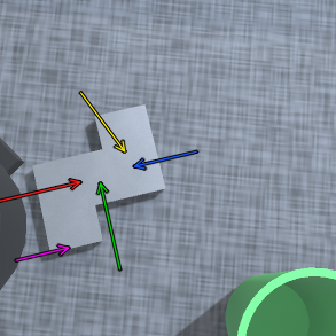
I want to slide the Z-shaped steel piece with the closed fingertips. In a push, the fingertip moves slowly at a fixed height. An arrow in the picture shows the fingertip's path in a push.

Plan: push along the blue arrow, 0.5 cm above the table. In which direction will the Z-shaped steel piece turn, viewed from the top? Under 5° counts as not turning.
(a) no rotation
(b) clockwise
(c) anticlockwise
a
